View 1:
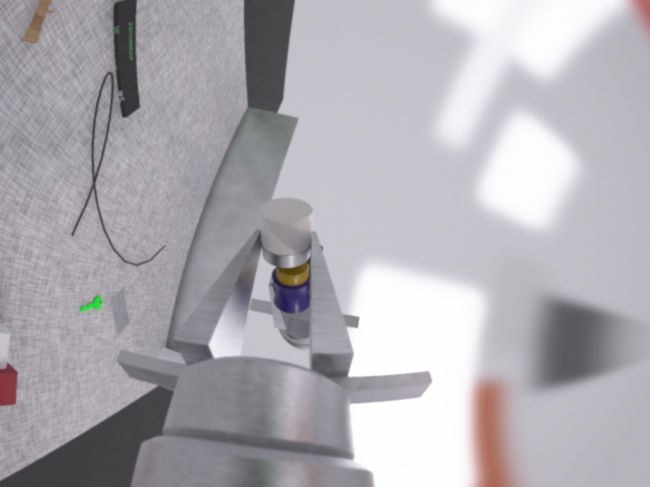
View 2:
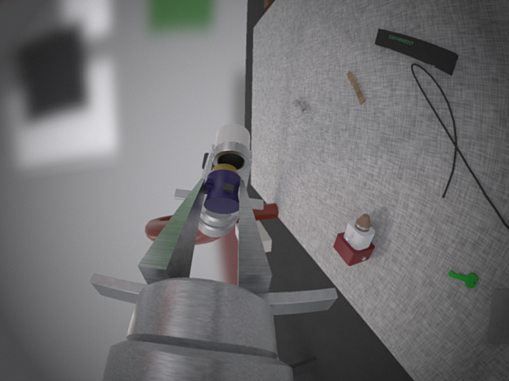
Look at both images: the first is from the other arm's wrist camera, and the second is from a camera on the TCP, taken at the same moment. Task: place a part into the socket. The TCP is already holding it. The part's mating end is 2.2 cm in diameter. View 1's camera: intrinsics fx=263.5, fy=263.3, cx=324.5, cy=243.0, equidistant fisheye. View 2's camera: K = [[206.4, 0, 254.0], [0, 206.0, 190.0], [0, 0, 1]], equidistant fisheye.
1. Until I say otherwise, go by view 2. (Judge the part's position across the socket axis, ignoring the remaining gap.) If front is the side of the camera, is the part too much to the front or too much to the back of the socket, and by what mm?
Too much to the back, 3.0 mm.

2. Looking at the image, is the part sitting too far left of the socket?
Yes
